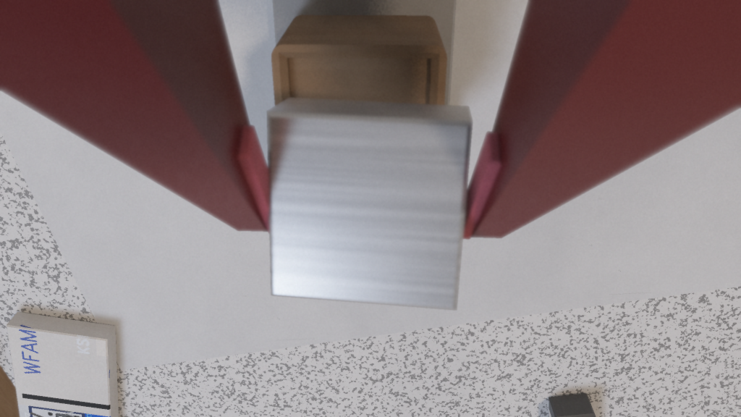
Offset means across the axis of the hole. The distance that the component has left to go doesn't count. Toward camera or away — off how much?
1.9 mm toward the camera.
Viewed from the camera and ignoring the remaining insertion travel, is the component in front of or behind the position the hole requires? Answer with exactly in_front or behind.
in_front
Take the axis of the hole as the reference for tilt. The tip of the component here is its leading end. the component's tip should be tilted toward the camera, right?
yes
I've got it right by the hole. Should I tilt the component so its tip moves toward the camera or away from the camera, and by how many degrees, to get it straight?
Tip toward the camera, 10°
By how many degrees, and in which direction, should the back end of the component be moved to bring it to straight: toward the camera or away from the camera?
10°, away from the camera
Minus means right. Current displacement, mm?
-5.1 mm
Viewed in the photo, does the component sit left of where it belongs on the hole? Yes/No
No
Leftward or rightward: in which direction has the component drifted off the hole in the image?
Rightward
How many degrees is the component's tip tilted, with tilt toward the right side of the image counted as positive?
6°
